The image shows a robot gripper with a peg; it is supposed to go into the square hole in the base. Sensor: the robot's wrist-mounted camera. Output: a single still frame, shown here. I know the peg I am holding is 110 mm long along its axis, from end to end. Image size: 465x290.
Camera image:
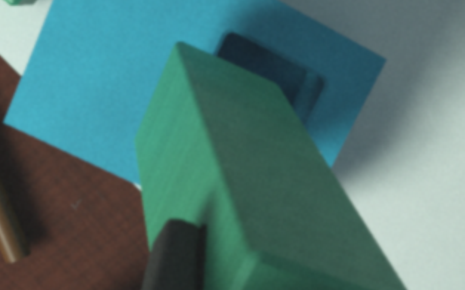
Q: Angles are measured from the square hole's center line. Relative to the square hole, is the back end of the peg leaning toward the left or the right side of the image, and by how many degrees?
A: Toward the right side, 6 degrees

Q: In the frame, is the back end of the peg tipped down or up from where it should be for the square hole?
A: down

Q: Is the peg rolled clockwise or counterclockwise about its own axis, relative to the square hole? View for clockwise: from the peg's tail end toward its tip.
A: counterclockwise

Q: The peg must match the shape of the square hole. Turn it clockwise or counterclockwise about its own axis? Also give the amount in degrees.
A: clockwise, 2 deg

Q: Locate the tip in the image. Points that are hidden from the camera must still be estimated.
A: (206, 113)

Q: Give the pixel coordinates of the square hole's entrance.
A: (254, 106)

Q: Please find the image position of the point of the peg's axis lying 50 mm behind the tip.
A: (236, 195)

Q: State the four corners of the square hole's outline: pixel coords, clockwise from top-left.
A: (228, 29), (327, 81), (278, 179), (181, 131)

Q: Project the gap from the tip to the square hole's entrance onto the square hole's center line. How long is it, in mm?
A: Unclear when looking along the axis: about 0 to 16 mm. A side view would settle it.

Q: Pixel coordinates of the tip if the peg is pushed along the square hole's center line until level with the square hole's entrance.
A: (205, 108)

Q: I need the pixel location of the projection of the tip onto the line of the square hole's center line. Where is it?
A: (257, 112)

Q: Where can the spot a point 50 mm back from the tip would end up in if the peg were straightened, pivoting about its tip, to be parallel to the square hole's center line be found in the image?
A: (209, 147)
